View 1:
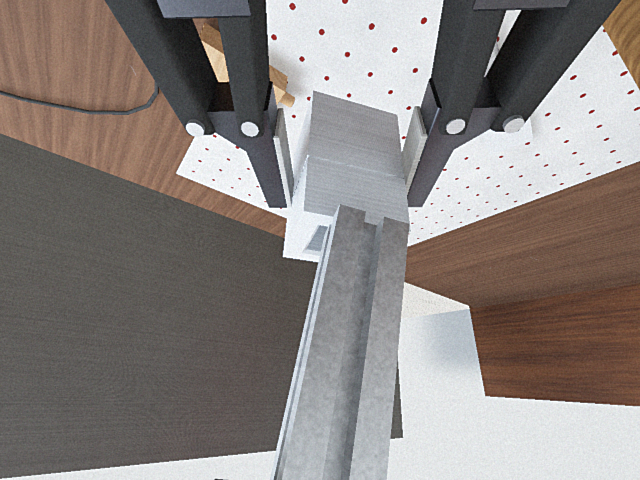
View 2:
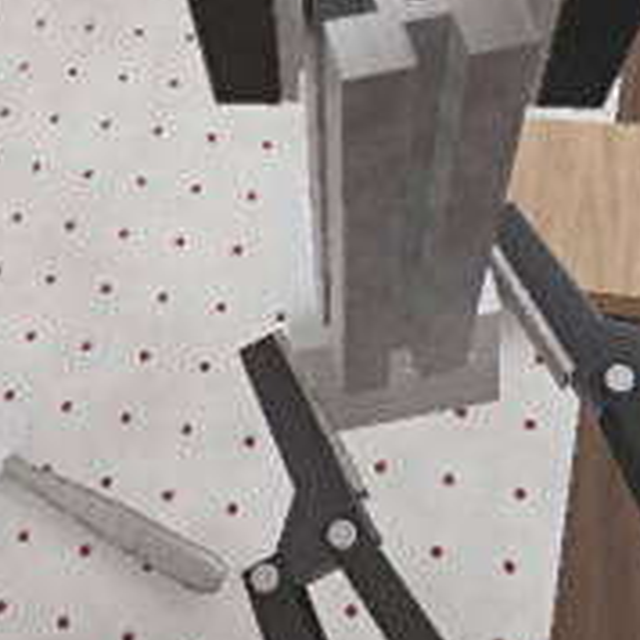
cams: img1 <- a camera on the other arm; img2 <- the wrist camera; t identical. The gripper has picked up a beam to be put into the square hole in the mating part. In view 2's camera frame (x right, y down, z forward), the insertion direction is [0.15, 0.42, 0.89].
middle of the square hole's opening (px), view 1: [340, 245]
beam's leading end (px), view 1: [363, 229]
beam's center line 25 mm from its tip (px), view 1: [349, 310]
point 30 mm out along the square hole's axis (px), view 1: [339, 332]
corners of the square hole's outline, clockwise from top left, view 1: [320, 227], [379, 237], [355, 260], [305, 252]
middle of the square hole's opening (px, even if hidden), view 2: [376, 236]
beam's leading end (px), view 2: [387, 327]
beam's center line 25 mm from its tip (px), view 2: [393, 251]
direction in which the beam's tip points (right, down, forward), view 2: [0.02, 0.52, 0.85]
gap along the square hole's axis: 2.3 mm
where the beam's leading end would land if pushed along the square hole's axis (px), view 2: [388, 332]
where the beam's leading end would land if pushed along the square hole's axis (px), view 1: [363, 222]

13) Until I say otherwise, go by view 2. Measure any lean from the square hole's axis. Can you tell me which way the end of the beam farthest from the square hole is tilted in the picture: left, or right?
Right

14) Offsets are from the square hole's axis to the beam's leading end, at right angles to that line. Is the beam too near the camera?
Yes

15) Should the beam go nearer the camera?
No

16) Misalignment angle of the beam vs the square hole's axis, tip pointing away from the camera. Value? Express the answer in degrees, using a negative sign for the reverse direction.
-4

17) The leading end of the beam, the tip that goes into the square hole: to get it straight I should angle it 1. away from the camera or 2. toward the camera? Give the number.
1

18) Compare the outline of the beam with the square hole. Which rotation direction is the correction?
Clockwise

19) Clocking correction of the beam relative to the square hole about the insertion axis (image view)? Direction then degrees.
CW 5 deg

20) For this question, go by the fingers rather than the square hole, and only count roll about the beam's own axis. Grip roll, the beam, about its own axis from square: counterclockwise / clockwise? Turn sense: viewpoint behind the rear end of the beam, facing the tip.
counterclockwise

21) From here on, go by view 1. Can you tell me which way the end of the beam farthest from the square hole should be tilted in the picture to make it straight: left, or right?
Right

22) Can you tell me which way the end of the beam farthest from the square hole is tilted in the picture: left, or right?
Left
